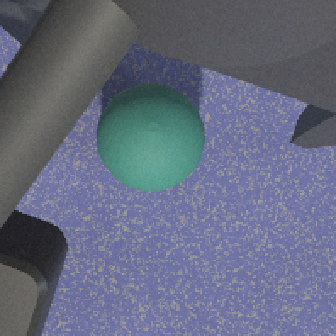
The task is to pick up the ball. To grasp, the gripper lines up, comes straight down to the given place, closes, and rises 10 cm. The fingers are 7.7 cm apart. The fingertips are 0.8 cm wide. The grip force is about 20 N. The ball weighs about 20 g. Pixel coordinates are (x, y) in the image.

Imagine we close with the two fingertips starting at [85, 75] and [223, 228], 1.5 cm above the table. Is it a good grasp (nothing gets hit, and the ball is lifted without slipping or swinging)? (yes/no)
yes
